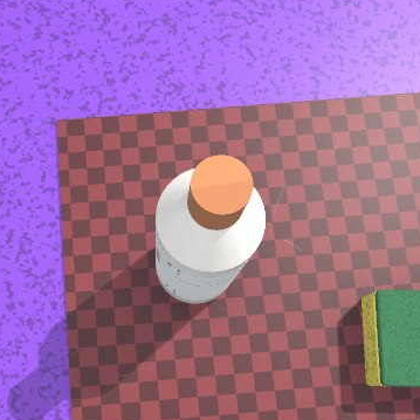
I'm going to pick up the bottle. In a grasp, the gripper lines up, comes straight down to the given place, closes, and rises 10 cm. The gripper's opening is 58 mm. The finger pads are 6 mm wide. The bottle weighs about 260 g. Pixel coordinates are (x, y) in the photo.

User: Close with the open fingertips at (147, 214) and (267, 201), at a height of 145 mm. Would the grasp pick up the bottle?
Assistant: Yes
